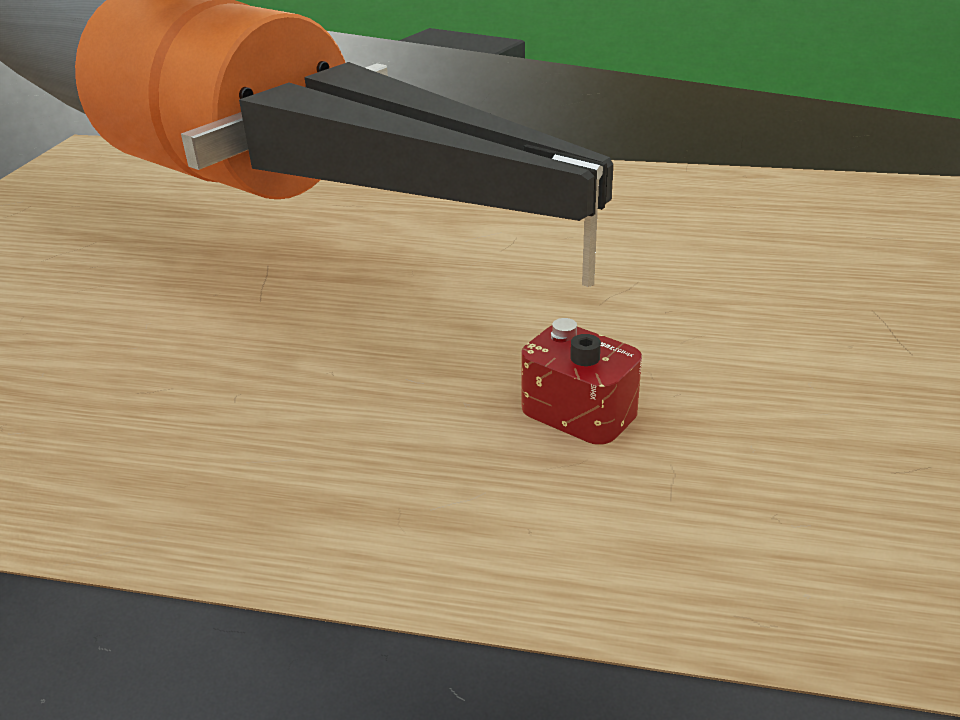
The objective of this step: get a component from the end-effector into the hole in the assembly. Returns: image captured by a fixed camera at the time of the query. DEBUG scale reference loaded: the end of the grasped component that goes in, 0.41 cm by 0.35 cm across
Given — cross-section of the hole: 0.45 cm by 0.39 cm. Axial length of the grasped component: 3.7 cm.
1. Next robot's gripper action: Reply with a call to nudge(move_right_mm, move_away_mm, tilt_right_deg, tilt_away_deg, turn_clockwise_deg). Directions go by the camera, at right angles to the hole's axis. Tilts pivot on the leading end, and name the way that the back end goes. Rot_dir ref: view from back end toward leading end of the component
nudge(0.0, 0.0, 0, 0, 0)
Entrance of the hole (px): [585, 341]
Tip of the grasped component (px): [588, 284]
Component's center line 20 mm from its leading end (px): [590, 220]
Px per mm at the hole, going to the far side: 1.8
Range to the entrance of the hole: 26.8 cm
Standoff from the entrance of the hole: 19.9 mm
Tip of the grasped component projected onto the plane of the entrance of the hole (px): [585, 341]
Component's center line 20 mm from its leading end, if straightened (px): [590, 220]
